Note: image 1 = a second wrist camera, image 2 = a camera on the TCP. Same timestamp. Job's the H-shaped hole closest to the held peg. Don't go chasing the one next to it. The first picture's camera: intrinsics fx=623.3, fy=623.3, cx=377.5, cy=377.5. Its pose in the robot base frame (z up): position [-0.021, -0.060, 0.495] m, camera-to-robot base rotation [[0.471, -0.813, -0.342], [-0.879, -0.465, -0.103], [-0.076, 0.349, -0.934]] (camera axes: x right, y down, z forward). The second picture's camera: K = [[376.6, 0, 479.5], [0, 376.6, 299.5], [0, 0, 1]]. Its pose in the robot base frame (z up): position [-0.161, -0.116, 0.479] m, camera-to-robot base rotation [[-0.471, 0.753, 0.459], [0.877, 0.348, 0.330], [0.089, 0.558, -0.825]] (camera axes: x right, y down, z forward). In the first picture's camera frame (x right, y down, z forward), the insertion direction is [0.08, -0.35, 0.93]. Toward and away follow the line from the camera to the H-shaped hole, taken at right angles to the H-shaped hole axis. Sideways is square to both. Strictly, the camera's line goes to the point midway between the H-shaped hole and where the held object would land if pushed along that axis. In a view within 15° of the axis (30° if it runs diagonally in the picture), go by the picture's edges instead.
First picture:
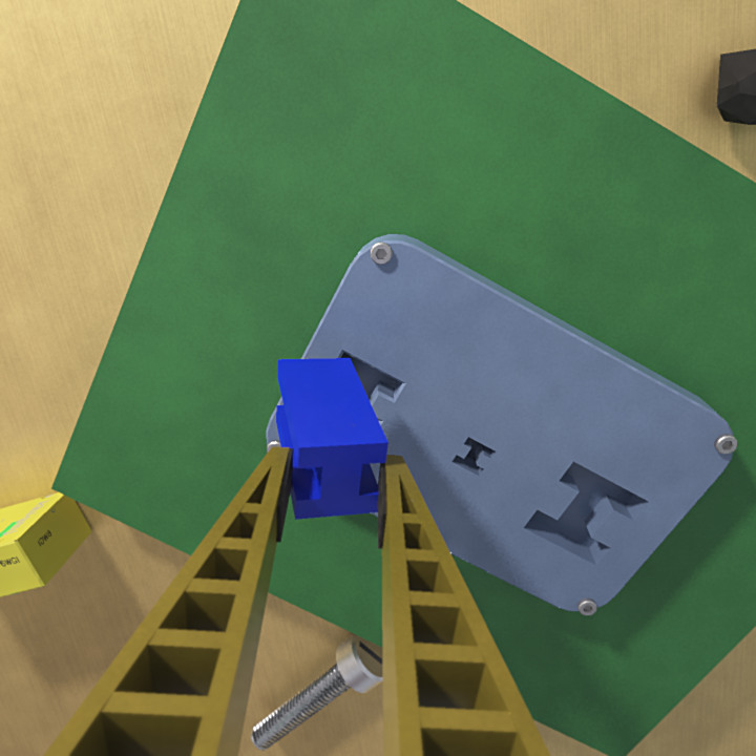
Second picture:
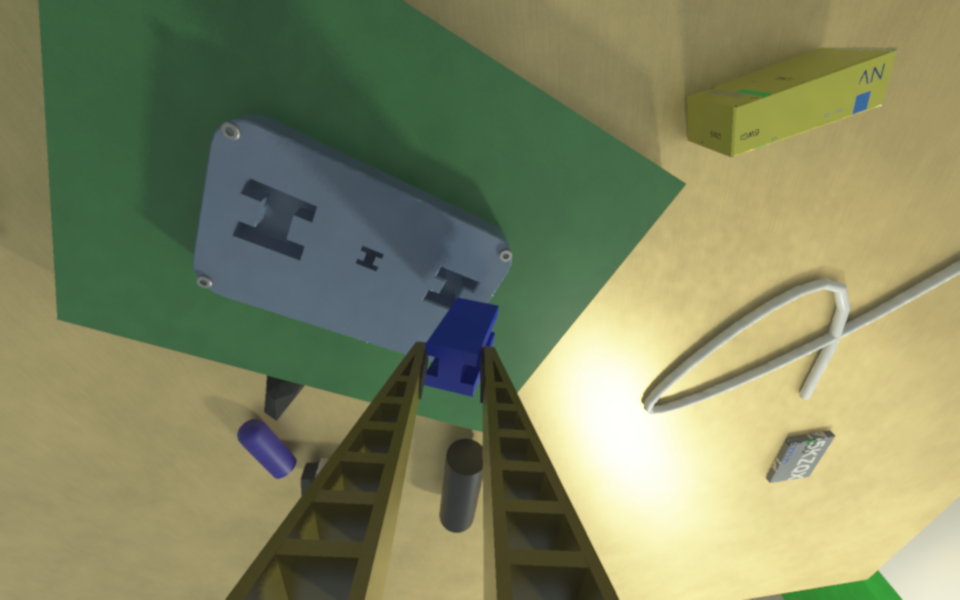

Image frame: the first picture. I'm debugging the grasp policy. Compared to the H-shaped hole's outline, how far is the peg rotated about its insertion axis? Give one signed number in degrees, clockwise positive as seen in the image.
-23°

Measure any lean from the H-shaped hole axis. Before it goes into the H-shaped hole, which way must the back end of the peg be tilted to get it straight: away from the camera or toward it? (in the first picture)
The back end must be tilted 2° toward the camera.

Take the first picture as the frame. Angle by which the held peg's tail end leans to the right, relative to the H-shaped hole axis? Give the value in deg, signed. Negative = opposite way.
20

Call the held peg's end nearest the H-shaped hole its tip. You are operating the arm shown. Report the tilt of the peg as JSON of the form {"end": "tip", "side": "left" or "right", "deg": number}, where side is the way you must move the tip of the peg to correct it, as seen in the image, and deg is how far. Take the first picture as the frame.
{"end": "tip", "side": "right", "deg": 20}

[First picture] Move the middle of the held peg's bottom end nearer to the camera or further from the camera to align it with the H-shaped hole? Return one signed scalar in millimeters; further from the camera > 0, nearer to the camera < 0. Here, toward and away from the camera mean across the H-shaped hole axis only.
2.7

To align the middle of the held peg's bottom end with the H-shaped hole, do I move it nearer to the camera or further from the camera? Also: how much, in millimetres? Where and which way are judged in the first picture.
2.7 mm further

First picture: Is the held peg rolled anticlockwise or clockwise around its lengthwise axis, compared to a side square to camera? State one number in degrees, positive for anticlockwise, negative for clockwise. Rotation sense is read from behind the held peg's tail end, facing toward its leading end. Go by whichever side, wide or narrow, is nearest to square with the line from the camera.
-18
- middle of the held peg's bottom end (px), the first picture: (312, 390)
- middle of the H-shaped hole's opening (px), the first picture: (357, 395)
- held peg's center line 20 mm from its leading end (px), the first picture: (326, 435)
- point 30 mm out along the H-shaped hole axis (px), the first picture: (343, 446)
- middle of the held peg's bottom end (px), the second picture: (476, 319)
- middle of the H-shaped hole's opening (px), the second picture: (451, 291)
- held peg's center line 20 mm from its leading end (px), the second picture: (462, 345)
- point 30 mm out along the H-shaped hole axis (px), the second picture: (453, 335)
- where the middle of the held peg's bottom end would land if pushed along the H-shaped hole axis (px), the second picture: (473, 302)
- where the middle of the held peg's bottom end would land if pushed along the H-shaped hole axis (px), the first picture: (321, 372)
